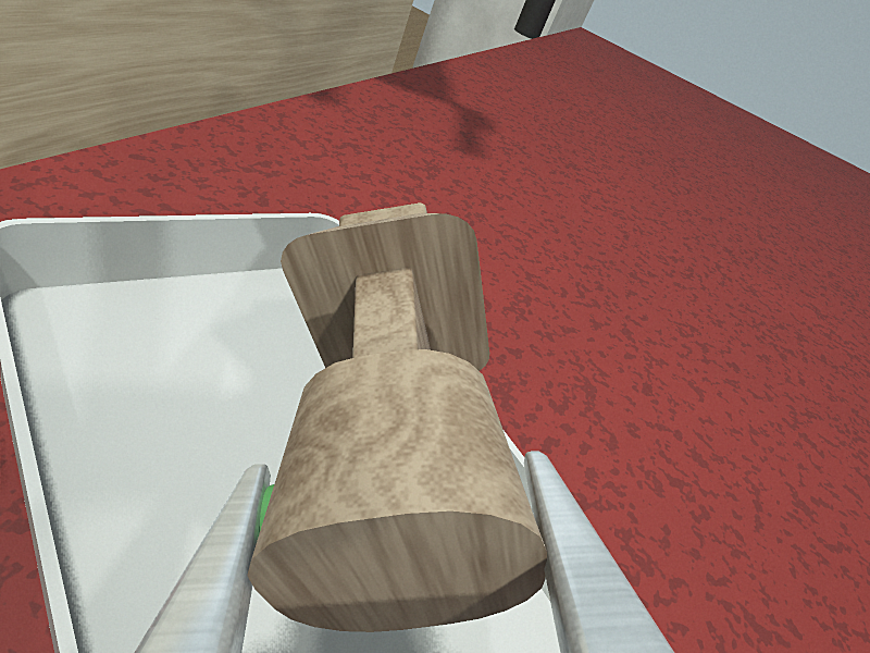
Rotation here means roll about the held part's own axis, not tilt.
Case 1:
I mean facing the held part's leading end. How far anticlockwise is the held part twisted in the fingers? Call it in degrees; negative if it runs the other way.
-8.5
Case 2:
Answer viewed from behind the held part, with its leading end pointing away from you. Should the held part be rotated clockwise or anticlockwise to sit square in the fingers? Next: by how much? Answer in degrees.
clockwise, 8.5 deg
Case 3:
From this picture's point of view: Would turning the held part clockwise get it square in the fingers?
yes
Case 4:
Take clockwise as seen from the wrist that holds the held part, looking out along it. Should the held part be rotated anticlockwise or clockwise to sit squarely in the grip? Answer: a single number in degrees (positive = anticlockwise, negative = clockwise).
-8.5
